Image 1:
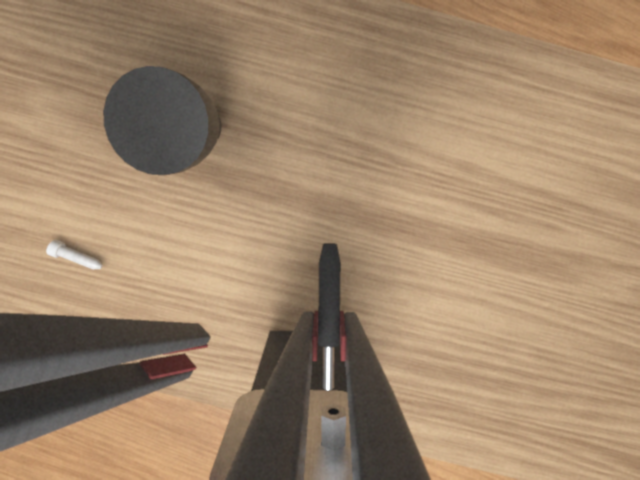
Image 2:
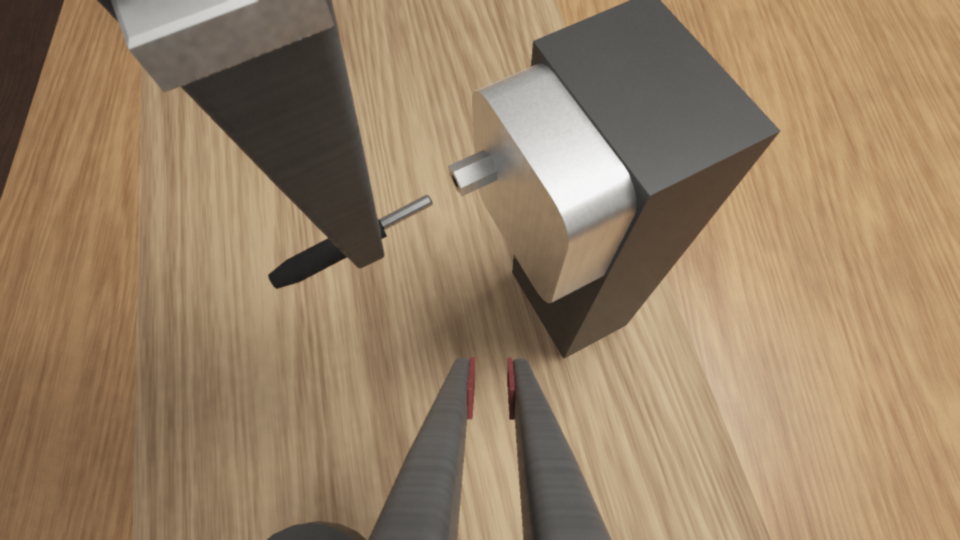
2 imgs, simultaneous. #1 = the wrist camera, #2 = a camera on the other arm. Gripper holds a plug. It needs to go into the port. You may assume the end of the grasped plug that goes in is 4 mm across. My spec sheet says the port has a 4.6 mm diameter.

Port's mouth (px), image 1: [333, 411]
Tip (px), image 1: [328, 388]
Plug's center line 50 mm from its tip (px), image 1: [329, 260]
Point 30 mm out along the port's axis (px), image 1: [334, 340]
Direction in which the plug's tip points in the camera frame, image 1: [-0.01, 0.99, 0.12]
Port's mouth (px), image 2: [455, 181]
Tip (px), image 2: [430, 199]
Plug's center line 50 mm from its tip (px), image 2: [290, 272]
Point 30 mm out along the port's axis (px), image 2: [370, 220]
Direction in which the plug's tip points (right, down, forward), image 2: [0.88, -0.47, 0.06]
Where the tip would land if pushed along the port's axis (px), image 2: [457, 186]
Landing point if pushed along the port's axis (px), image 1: [328, 411]
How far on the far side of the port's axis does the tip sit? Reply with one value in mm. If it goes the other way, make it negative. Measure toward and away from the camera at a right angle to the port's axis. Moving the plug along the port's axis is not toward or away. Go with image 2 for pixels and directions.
-0.9
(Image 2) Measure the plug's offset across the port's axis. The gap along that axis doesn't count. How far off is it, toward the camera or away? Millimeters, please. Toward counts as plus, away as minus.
+0.9 mm
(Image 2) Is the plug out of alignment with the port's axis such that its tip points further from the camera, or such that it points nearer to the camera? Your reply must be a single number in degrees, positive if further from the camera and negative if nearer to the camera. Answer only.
-6
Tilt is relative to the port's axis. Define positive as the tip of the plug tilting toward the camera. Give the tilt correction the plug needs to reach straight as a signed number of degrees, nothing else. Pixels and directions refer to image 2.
-6
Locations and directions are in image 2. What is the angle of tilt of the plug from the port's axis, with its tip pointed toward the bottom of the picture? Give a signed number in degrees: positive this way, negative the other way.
-3
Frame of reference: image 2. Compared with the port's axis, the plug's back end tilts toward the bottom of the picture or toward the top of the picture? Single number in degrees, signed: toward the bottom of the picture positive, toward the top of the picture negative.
3
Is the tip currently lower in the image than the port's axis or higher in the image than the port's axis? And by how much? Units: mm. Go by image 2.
Lower, 1.9 mm
